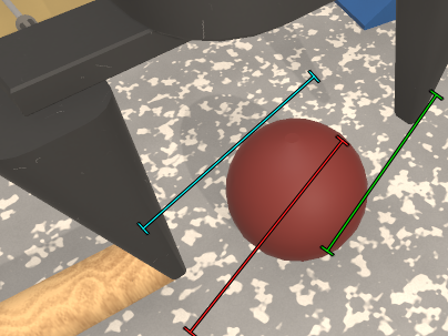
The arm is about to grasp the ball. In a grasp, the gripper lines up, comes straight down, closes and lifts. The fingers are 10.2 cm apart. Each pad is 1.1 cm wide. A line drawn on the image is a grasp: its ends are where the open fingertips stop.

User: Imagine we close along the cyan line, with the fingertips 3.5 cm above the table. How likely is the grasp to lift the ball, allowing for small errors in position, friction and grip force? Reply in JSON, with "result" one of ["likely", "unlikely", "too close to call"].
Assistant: {"result": "unlikely"}
